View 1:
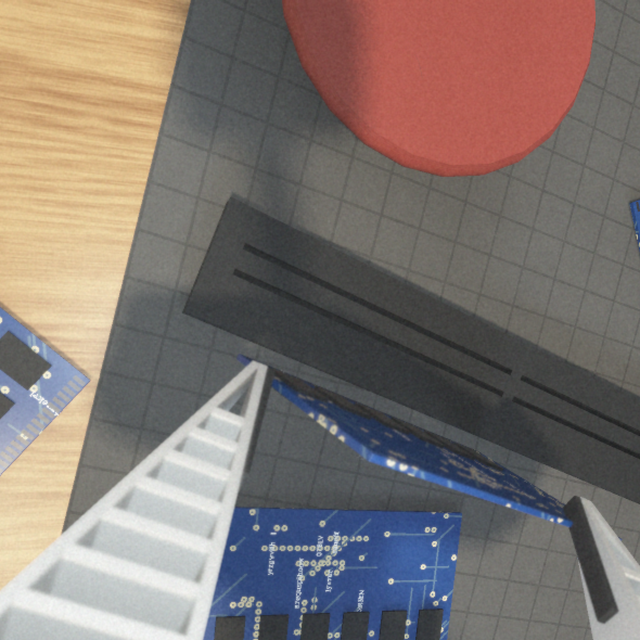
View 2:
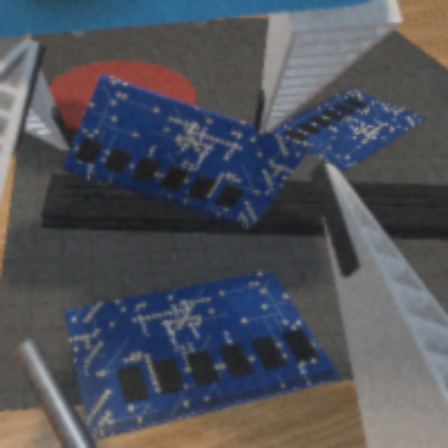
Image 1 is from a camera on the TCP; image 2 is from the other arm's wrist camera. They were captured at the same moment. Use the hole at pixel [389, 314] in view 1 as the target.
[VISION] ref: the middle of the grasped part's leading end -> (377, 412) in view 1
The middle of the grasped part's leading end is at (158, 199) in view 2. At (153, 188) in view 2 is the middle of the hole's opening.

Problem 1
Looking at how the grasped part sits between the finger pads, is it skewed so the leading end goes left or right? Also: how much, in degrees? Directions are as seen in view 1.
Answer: left, 27°

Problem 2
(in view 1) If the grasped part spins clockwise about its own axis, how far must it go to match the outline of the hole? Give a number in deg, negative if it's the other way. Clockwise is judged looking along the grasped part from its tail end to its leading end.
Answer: -1

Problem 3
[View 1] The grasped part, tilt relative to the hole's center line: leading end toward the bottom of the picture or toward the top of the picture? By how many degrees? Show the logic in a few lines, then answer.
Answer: Leading end at (377, 412)
50 mm back along its center line: (496, 491)
If it were straight, that would be at (457, 437)
The difference has a component of 55.0 px toward the bottom of the picture
At about 4.36 px/mm, that's 55.0 / 4.36 = 12.6 mm
Its tail end leans asin(12.6 / 50) = 15° that way, so its leading end points toward the top of the picture
Final answer: up, 15°

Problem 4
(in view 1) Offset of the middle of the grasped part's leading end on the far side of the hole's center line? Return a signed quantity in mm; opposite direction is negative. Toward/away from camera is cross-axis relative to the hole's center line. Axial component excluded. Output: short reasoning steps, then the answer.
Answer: View 1: leading end at (377, 412), hole at (389, 314)
View 2: leading end at (158, 199), hole at (153, 188)
Let g be the gap along the axis, d the offset away from view 1's camera, and s the offset downward in view 1
s ≈ 29.7 mm
In view 1 it looks -5.7 mm out along the axis: 0.37 g + 0.91 d - 0.18 s = -5.7
In view 2 it looks -4.8 mm out along the axis: 0.8 g + 0.19 d - 0.57 s = -4.8
Solving: g = 16.9 mm, d = -7.3 mm
Final answer: -7.3

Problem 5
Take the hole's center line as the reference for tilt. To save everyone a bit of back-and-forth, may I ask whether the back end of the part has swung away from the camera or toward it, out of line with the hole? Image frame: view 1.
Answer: Away

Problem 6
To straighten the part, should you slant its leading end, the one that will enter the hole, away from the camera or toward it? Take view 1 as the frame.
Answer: away
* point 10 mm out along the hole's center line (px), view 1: (401, 313)
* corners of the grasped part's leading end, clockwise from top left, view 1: (247, 356), (473, 449), (471, 453), (244, 362)
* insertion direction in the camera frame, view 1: [-0.35, -0.11, 0.93]
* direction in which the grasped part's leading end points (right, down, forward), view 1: [-0.55, -0.37, 0.75]
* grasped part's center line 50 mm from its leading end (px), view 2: (200, 125)
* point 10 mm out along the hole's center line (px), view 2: (154, 173)
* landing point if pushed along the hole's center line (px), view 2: (157, 226)
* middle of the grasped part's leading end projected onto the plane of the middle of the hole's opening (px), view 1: (358, 406)
